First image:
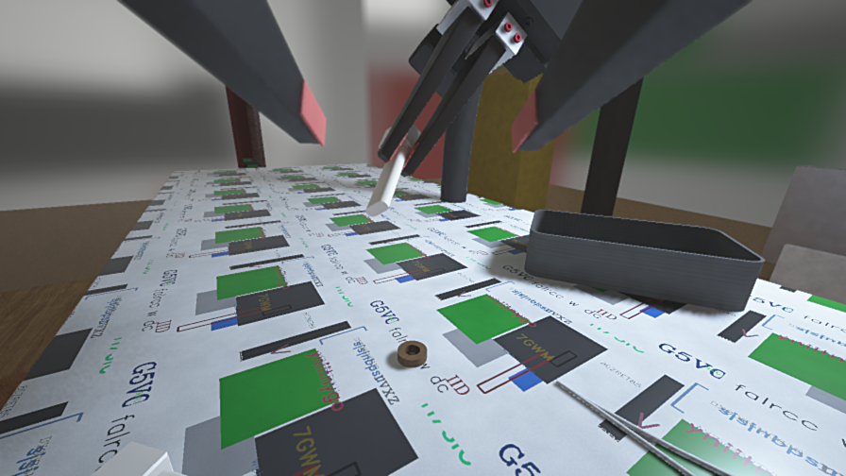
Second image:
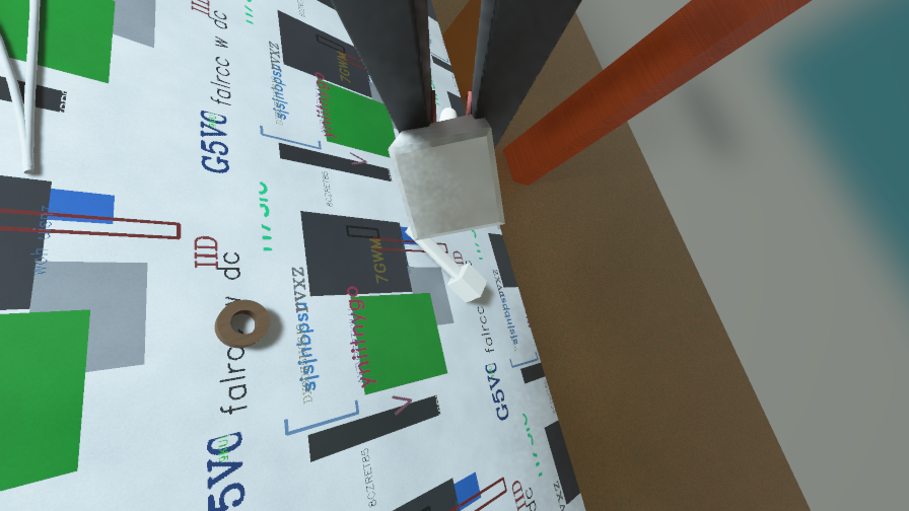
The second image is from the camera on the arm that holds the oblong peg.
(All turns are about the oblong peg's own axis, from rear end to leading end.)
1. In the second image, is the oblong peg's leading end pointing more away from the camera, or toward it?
Away

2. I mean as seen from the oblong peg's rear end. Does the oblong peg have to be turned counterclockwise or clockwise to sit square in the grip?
Clockwise
